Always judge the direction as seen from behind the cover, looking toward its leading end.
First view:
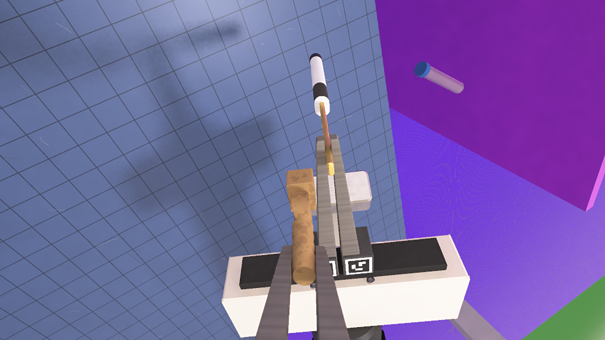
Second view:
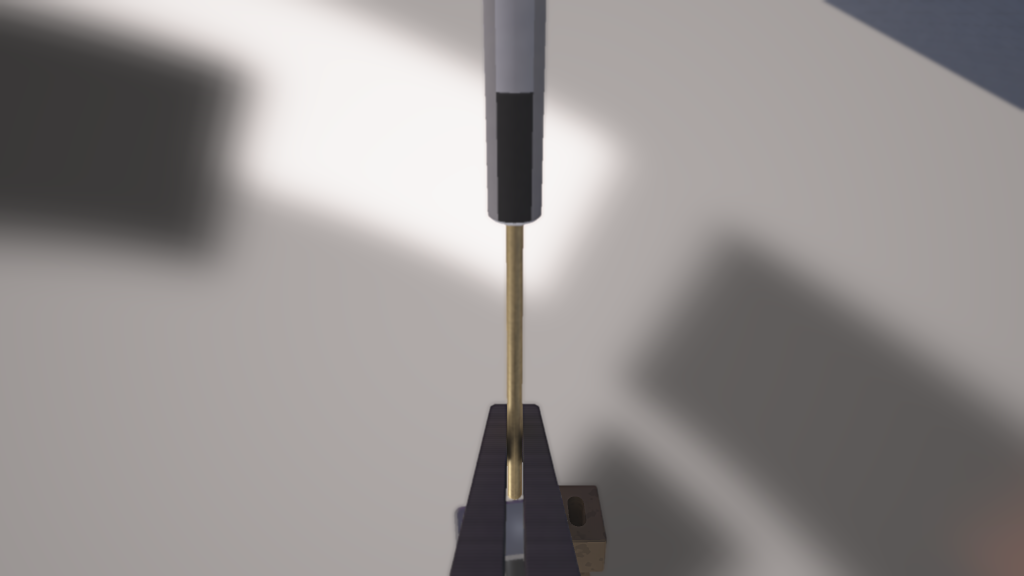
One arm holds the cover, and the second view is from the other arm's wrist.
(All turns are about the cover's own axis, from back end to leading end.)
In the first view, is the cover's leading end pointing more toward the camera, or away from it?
Away

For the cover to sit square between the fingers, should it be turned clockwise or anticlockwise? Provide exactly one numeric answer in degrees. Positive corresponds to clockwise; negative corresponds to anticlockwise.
+7
